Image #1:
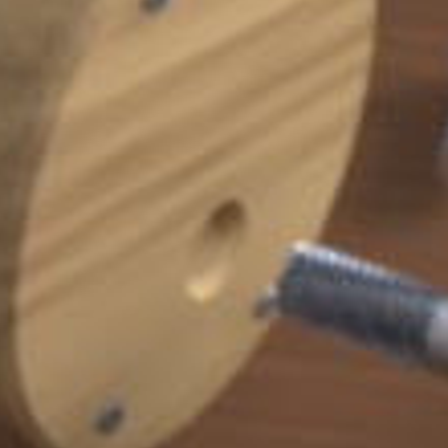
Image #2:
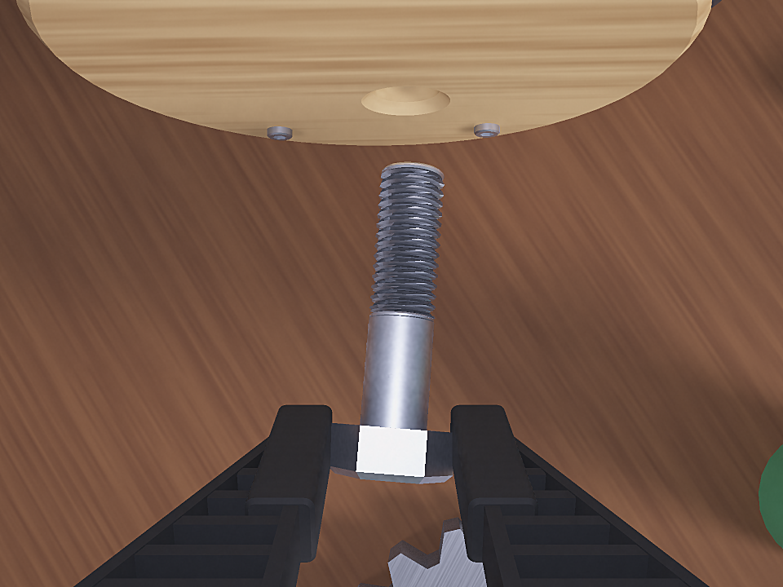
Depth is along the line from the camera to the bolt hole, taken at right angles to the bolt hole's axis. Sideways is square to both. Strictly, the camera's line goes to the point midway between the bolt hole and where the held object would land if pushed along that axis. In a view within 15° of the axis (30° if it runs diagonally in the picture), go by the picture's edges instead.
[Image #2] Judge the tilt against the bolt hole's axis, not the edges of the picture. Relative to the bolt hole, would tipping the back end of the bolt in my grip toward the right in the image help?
Yes
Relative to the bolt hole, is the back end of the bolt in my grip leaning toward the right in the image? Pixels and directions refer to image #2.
No
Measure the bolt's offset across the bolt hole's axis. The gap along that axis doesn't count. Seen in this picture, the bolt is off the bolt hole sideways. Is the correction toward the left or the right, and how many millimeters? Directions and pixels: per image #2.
Toward the left, 1.1 mm
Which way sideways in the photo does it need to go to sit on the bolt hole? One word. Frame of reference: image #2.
left
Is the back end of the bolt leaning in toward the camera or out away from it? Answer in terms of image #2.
toward
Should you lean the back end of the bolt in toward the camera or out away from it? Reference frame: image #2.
away
